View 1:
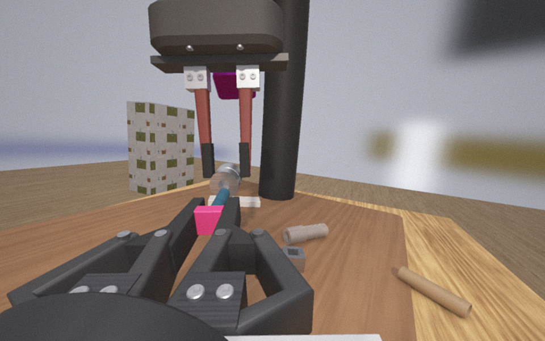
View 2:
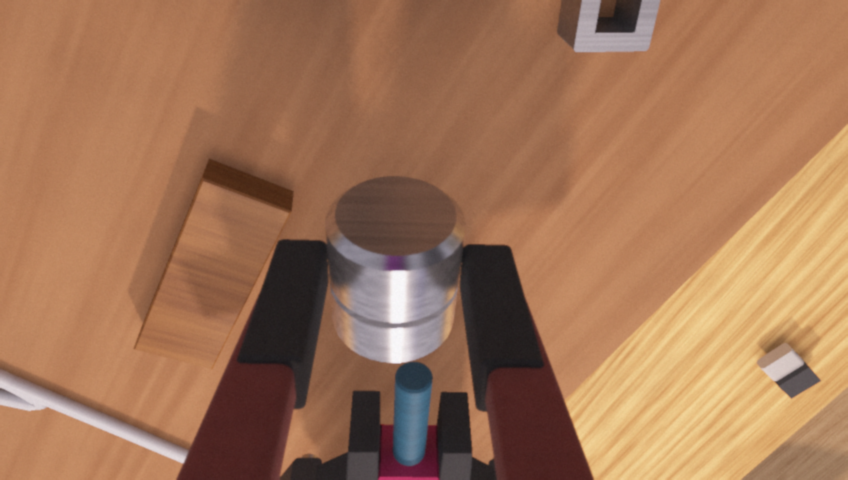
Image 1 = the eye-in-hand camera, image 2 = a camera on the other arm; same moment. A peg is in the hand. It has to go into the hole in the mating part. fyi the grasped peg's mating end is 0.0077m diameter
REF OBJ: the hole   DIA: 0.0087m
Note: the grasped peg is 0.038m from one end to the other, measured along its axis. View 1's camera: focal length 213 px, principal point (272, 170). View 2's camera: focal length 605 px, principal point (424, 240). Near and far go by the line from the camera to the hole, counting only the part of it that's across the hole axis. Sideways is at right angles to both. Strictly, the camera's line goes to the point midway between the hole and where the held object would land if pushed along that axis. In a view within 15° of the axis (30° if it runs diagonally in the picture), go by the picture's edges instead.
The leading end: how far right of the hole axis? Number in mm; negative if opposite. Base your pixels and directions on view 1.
+3.0

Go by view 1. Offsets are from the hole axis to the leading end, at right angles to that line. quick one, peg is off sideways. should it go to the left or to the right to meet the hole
to the left

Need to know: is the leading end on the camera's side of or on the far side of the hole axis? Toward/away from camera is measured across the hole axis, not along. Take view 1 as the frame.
camera's side

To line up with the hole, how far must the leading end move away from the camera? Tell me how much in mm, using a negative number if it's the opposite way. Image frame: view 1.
+3.6
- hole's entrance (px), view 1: (223, 185)
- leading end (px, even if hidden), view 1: (224, 193)
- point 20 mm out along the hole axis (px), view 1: (217, 196)
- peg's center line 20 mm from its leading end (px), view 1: (217, 207)
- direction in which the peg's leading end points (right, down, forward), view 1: [0.00, -0.32, 0.95]
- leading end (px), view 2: (414, 375)
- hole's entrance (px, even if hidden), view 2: (393, 312)
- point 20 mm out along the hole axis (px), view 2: (391, 374)
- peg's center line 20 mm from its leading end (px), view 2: (410, 426)
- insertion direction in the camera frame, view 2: [0.05, -0.73, -0.69]
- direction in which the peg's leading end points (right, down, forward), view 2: [0.05, -0.73, -0.69]
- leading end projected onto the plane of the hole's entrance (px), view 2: (417, 319)
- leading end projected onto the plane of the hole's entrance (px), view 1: (229, 183)

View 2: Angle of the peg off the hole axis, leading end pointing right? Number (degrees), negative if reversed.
0
